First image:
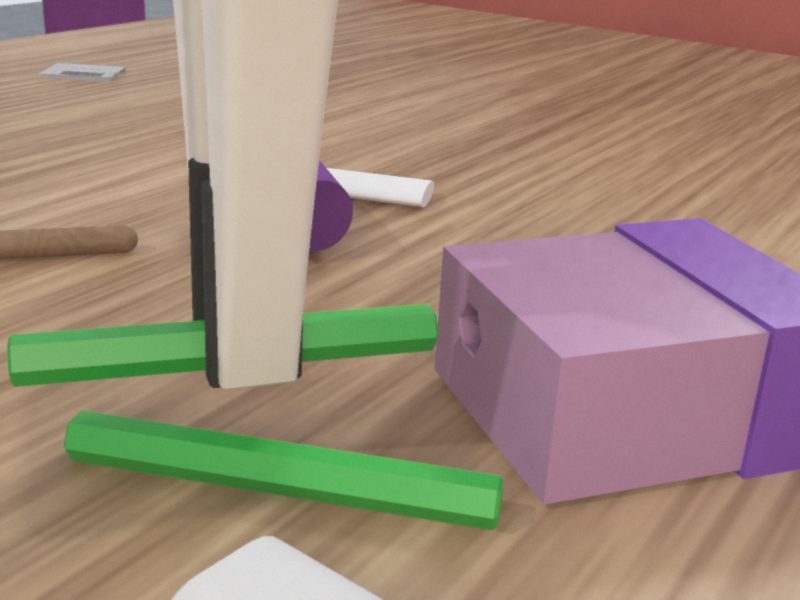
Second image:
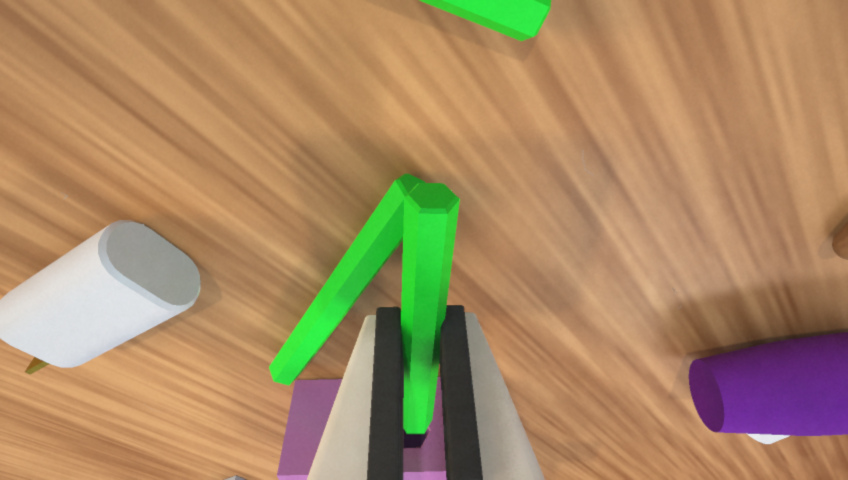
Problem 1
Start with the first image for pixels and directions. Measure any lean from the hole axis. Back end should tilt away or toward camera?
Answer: toward

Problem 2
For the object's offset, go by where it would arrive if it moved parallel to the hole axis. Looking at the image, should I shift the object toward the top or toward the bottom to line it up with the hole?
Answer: Shift it toward the bottom of the image.

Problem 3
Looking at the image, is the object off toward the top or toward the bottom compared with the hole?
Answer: It's off toward the top of the image.

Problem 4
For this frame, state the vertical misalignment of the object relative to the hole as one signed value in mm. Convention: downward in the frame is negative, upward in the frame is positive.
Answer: +1.1 mm

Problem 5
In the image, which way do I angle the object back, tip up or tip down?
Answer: Tip up

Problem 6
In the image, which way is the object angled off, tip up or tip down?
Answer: Tip down

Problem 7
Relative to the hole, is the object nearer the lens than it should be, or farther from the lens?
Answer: Farther

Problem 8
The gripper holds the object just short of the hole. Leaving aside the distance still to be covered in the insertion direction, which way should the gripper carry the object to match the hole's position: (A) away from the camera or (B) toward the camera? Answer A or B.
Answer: B
